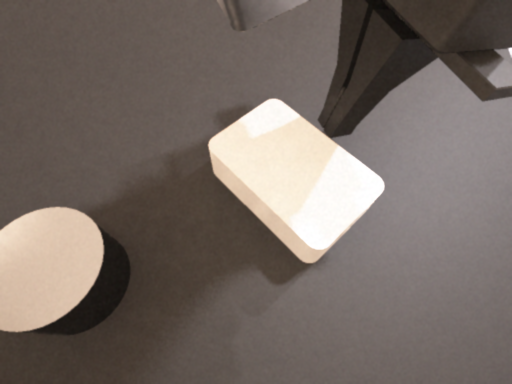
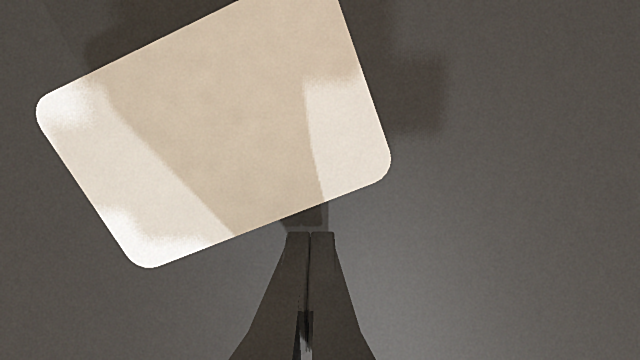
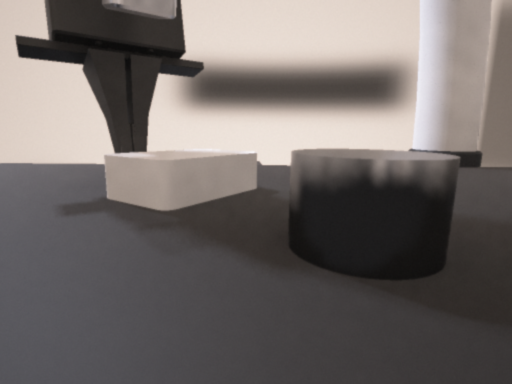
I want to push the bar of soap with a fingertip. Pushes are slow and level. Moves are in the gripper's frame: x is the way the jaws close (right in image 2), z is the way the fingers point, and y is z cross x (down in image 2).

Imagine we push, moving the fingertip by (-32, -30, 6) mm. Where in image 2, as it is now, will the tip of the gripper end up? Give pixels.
(221, 174)

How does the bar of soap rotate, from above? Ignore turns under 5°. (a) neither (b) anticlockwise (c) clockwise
c
